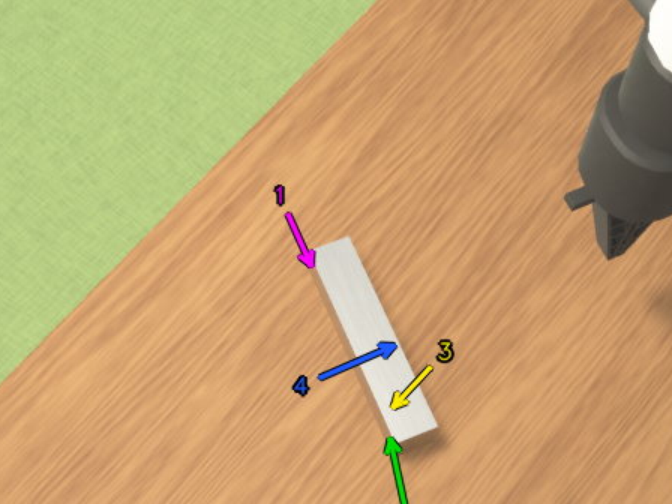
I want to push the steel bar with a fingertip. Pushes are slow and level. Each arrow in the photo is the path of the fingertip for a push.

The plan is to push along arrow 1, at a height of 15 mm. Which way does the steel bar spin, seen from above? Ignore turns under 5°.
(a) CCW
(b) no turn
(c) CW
b
